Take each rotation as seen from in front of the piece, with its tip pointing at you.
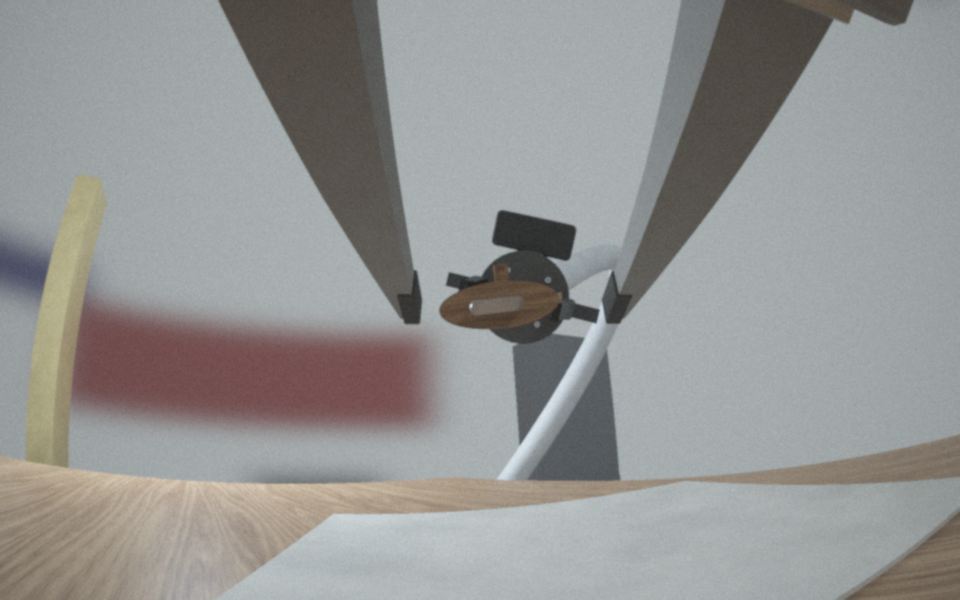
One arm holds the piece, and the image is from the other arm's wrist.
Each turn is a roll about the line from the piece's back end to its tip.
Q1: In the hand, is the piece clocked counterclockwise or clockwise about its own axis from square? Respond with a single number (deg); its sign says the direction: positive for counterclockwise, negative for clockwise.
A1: 20

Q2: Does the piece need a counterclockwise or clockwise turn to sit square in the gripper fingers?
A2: clockwise
